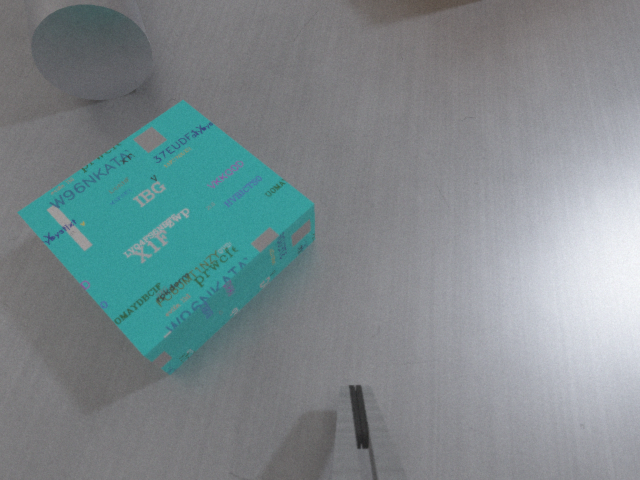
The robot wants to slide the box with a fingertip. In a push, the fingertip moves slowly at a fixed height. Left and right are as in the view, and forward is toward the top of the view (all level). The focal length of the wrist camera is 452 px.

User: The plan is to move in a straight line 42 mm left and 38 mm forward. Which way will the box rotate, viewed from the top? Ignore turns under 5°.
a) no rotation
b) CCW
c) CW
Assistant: a

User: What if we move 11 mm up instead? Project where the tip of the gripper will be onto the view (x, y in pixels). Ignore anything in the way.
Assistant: (357, 384)
